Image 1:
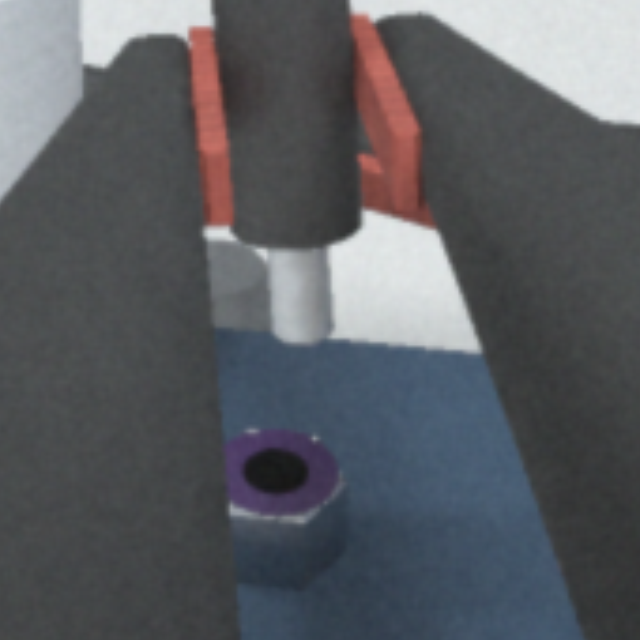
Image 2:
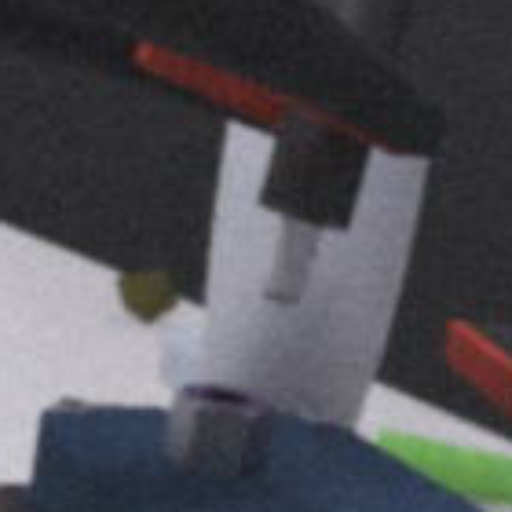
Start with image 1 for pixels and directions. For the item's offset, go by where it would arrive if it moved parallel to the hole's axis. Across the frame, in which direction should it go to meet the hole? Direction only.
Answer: left
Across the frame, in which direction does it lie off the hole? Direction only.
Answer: right
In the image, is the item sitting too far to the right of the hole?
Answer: Yes
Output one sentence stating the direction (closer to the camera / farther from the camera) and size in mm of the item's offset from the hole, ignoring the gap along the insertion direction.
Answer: The item is 3.1 mm farther from the camera.
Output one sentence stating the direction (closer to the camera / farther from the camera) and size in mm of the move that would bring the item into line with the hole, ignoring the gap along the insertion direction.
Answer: Move it 3.1 mm closer to the camera.
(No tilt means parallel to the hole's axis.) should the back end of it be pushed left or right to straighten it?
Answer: right
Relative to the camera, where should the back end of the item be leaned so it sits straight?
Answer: Toward the camera
